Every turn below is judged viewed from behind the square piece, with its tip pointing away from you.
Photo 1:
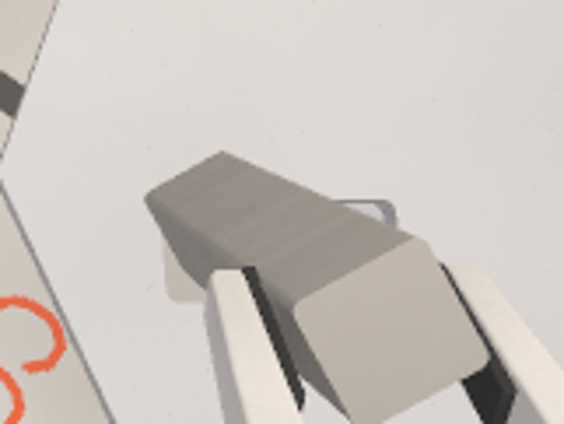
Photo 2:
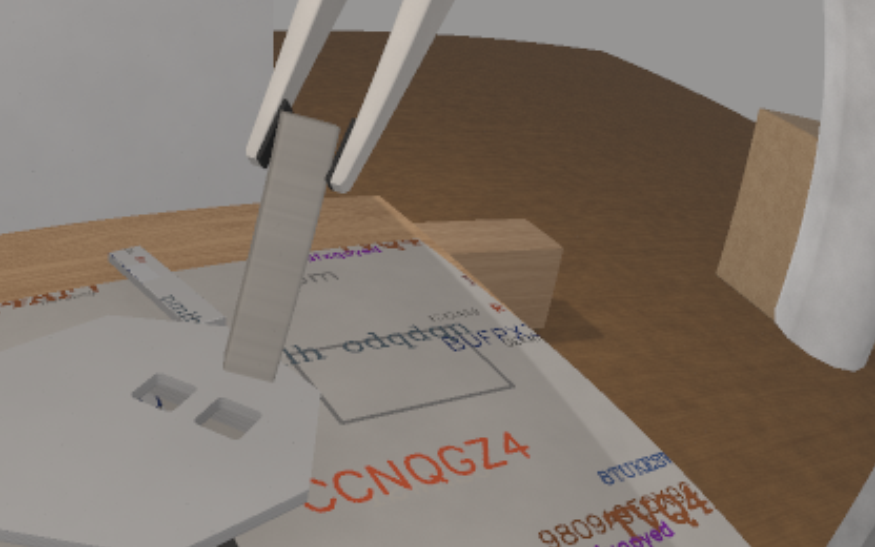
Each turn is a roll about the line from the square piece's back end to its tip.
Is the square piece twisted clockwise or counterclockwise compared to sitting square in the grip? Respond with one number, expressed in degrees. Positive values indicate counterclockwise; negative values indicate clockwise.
28

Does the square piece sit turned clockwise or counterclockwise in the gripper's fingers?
Counterclockwise
